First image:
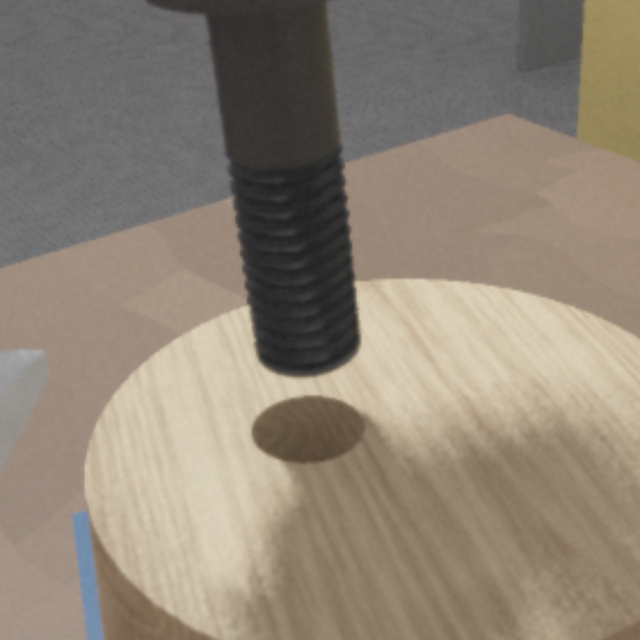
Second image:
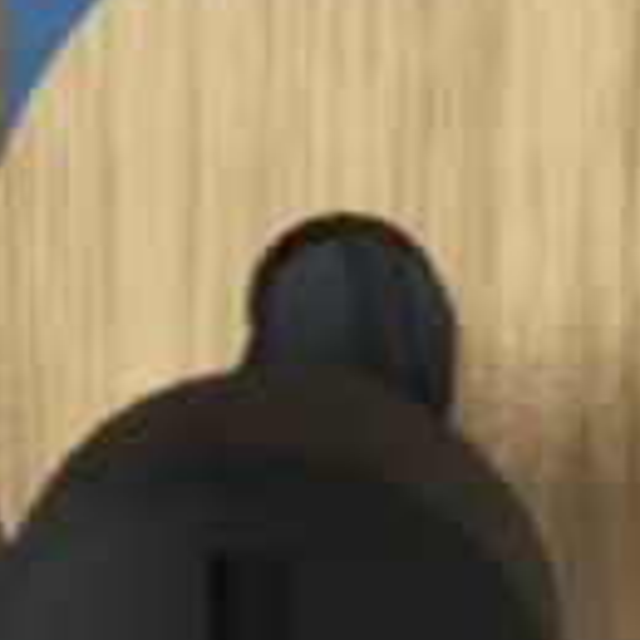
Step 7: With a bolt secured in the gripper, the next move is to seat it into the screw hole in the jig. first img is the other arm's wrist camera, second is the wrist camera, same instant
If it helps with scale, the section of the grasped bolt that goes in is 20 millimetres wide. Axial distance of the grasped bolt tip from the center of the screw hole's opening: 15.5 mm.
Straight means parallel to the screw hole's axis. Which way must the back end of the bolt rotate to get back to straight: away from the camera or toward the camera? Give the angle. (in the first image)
Away from the camera, 2°

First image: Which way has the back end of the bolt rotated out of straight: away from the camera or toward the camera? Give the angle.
Toward the camera, 2°

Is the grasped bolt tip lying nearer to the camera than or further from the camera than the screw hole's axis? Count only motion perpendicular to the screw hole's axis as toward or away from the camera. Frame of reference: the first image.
further
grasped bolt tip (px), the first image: [309, 348]
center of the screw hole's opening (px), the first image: [308, 427]
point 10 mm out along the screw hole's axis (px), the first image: [306, 381]
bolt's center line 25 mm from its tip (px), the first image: [293, 227]
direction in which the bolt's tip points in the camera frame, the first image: [0.07, 0.91, 0.40]
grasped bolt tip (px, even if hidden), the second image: [357, 330]
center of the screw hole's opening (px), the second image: [345, 308]
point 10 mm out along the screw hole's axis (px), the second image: [345, 335]
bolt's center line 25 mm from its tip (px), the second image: [336, 413]
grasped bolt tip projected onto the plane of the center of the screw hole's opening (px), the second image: [356, 289]
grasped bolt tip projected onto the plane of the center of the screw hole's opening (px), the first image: [311, 420]
